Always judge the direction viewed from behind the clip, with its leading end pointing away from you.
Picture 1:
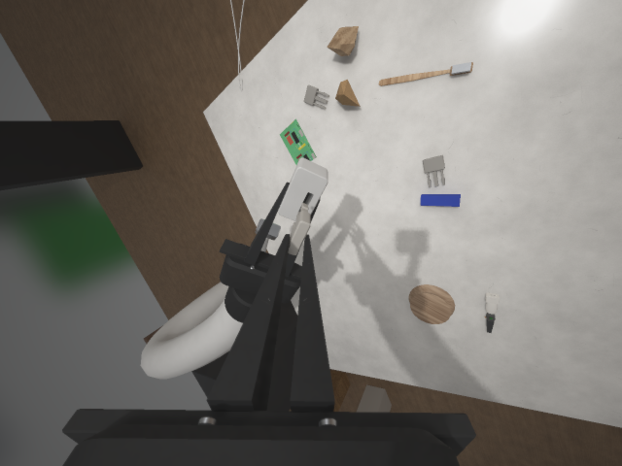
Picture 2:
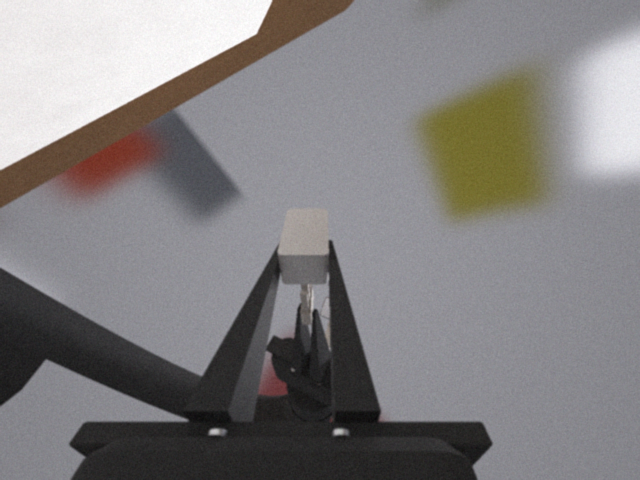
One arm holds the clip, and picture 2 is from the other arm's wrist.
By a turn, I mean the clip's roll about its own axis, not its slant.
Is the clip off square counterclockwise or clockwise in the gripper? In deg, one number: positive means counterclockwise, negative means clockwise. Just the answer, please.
-23.2

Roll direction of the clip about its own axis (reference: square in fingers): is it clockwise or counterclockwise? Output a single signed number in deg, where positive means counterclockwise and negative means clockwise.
-23.2
